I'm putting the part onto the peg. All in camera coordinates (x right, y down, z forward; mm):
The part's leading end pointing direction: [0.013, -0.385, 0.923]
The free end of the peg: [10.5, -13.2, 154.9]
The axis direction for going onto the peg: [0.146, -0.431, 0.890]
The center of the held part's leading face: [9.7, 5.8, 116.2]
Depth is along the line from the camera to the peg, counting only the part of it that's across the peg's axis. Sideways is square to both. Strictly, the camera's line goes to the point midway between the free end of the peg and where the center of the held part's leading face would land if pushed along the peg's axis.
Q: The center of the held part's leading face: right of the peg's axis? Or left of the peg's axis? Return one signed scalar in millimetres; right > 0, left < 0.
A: 5.5
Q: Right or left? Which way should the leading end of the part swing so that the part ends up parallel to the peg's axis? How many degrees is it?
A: Right, 7°
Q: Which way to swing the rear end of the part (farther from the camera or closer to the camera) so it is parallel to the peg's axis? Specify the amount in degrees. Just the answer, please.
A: Farther, 4°
